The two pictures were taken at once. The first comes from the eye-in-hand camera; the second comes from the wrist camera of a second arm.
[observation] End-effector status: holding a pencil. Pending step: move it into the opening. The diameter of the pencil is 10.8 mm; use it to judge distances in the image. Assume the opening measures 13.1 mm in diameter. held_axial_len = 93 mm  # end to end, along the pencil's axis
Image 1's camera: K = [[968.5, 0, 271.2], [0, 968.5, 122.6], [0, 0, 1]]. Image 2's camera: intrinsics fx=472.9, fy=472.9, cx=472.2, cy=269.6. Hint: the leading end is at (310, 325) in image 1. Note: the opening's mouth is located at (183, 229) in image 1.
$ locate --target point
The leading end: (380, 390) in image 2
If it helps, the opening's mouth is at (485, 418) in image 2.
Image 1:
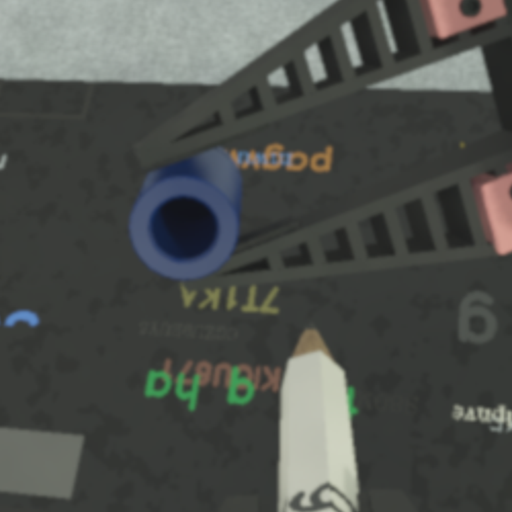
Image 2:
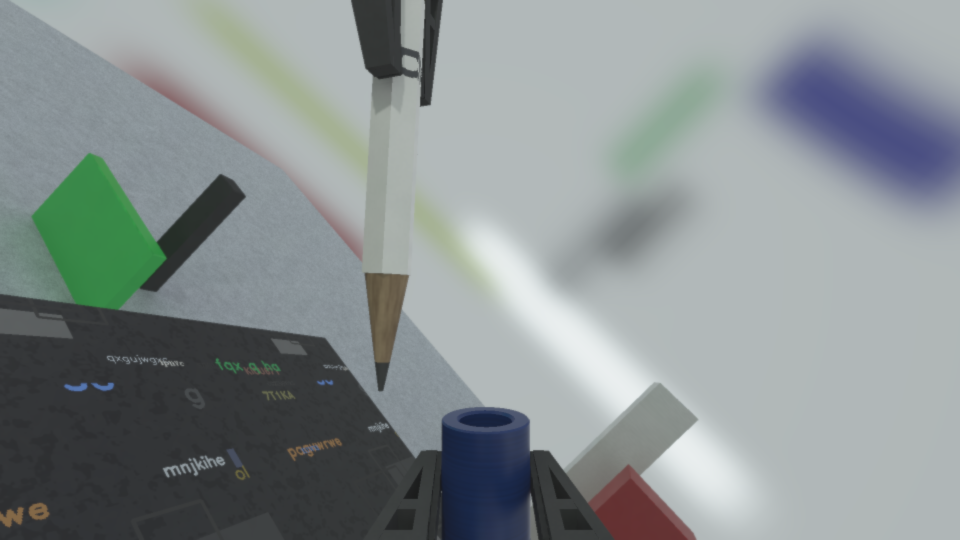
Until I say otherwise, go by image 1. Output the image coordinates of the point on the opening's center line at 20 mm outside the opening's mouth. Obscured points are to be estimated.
(174, 265)
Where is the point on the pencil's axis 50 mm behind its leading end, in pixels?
(316, 459)
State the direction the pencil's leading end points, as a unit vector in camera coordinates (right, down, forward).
[0.02, -0.17, 0.98]
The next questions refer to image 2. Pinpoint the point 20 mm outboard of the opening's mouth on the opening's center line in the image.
(485, 337)
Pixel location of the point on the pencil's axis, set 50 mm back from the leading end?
(393, 152)
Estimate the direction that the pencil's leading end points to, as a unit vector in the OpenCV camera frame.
[-0.05, 1.00, -0.04]
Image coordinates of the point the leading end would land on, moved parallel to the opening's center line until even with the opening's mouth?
(380, 445)
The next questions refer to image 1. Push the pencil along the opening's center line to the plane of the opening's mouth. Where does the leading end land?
(307, 302)
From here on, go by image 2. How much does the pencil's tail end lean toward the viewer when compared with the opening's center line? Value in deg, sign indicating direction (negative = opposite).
-0.8
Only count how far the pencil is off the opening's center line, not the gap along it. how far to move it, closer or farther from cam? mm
farther, 17.3 mm
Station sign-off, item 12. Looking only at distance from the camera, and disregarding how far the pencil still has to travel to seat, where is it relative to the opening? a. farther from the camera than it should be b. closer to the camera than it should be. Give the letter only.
b
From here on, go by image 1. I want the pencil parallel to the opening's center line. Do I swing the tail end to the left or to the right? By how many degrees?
Right, 1.8°
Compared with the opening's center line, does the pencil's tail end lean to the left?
Yes
